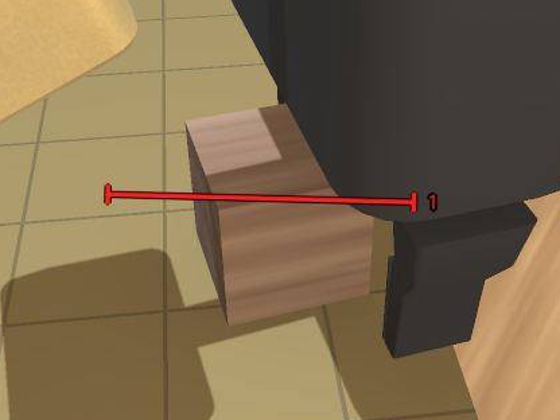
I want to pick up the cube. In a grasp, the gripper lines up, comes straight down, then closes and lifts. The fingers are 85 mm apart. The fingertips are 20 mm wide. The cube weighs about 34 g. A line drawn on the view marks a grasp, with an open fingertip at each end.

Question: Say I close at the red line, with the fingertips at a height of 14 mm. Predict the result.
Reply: It's held firmly, and lifts cleanly.
